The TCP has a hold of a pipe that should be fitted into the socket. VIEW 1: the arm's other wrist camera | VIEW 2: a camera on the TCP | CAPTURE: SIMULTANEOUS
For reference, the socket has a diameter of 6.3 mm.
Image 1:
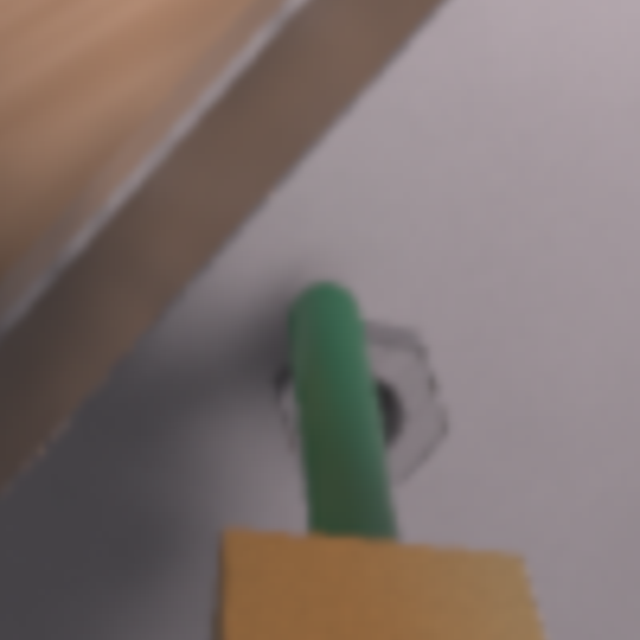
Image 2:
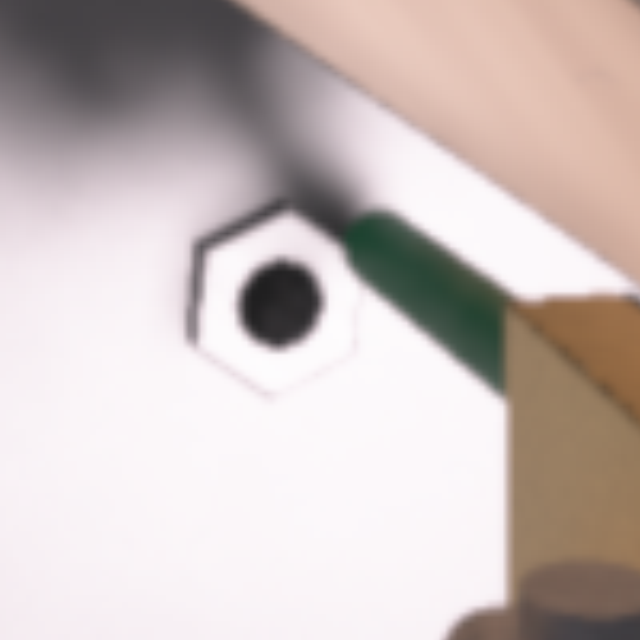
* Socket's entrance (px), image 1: (361, 416)
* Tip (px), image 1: (325, 319)
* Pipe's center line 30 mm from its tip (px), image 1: (350, 513)
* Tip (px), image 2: (380, 247)
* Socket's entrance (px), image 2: (280, 304)
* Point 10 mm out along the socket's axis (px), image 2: (315, 339)
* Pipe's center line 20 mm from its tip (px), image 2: (470, 316)
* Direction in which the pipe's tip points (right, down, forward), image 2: [-0.25, -0.02, 0.97]
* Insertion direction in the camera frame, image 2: [-0.23, 0.00, 0.97]
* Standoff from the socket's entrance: 0 mm
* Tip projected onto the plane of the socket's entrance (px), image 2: (379, 247)
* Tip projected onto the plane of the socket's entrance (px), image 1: (325, 318)

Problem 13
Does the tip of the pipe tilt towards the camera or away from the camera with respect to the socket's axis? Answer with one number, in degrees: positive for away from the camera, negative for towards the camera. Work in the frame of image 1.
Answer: +1

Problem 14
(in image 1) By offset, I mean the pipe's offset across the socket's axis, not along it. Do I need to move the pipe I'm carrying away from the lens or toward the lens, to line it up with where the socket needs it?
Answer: I need to move it away from the lens.

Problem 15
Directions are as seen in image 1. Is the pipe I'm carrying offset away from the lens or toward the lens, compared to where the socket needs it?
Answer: It's offset toward the lens.

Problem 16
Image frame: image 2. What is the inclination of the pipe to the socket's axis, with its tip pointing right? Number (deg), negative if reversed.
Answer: -1

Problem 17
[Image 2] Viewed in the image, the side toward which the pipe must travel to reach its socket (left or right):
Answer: Left

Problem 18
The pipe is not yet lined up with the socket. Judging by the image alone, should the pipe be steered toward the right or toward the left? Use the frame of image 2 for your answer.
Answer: Toward the left
